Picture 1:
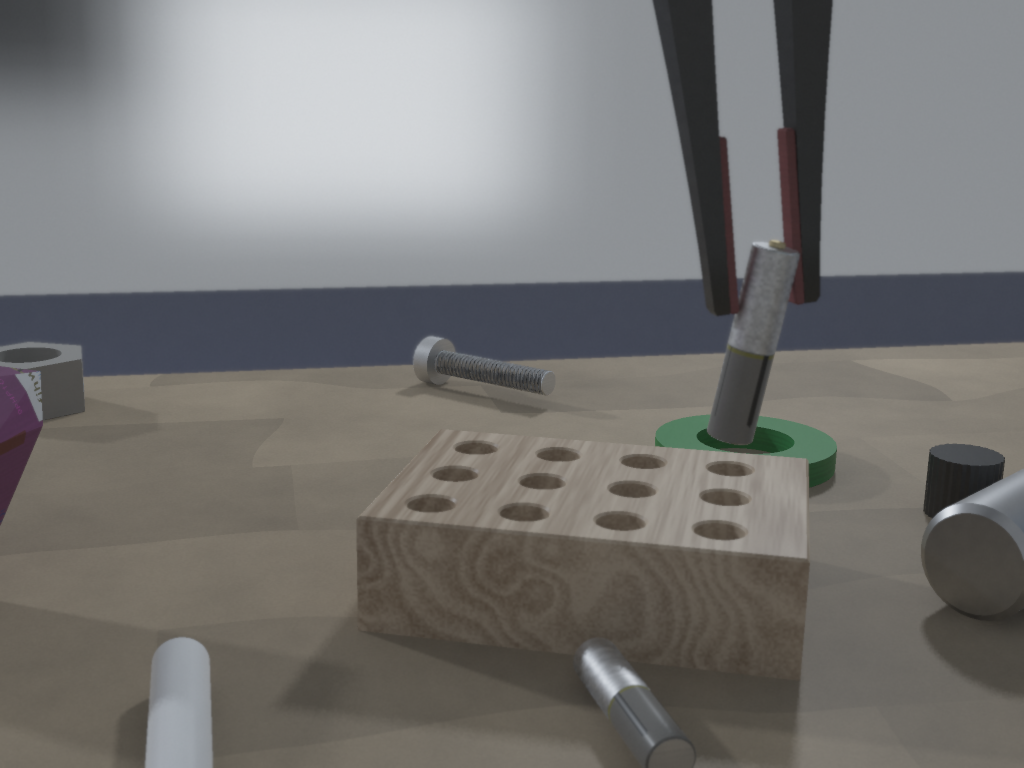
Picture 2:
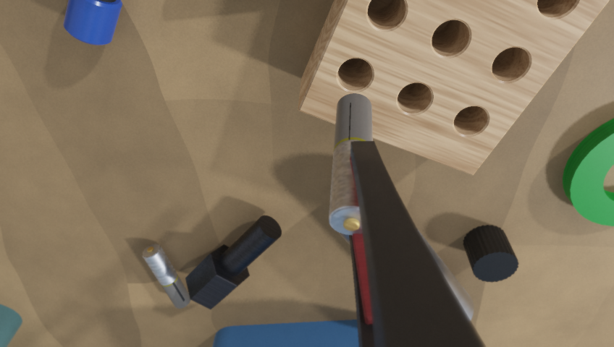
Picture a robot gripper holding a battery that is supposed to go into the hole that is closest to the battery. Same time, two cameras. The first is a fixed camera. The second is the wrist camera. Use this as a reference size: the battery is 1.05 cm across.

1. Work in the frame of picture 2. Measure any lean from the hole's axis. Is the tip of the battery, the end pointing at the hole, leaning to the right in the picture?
Yes
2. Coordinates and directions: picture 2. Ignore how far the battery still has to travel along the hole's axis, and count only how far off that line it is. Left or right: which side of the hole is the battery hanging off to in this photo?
left
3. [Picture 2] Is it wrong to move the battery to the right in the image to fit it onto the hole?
No
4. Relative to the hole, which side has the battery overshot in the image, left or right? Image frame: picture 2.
Left
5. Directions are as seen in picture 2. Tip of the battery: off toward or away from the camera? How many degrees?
Toward, 9°
